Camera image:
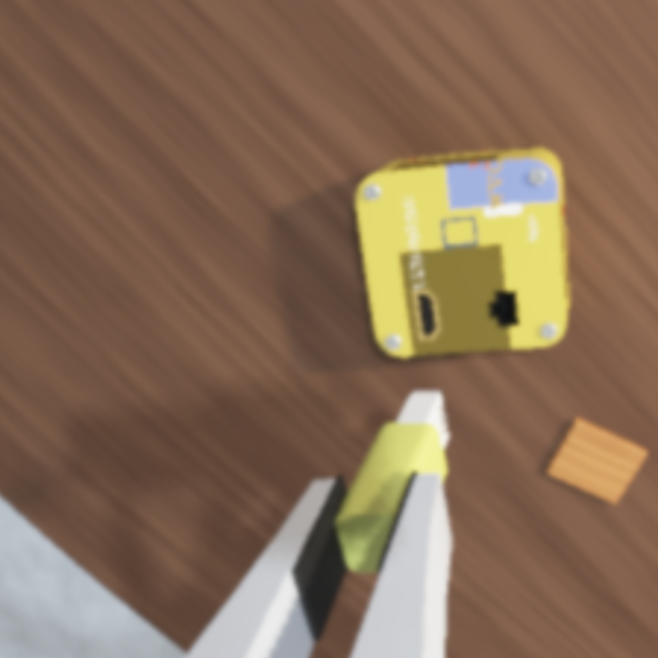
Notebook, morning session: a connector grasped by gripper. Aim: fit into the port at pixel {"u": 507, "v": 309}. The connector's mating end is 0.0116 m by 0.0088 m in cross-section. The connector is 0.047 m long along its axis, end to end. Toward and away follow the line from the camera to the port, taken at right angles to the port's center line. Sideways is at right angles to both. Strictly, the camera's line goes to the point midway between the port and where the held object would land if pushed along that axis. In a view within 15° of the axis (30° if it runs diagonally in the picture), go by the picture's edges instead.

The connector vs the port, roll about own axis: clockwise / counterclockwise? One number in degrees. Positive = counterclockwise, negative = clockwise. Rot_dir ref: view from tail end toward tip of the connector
0

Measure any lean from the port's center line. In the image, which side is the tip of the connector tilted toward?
Right

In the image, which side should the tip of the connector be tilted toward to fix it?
Left

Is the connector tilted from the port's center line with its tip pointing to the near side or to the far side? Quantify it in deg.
5 deg to the near side

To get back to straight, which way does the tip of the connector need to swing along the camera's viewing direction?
Away from the camera
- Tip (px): [430, 414]
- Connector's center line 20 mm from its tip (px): [408, 463]

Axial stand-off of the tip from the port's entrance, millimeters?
Can't tell exactly at this size: roughly 62 to 90 mm. A closer look would help.
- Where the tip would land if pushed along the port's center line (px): [477, 301]
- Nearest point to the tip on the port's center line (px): [471, 425]
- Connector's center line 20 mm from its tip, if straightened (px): [413, 457]
